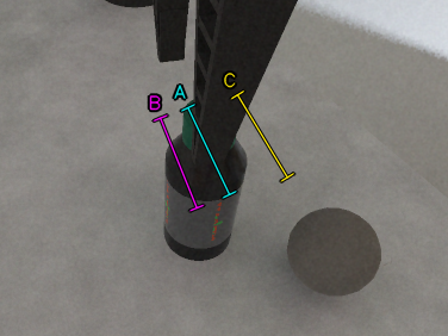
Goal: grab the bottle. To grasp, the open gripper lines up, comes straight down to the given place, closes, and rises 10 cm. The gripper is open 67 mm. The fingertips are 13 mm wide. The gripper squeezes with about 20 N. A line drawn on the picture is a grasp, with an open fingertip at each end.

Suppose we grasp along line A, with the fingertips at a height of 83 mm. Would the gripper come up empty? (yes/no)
no
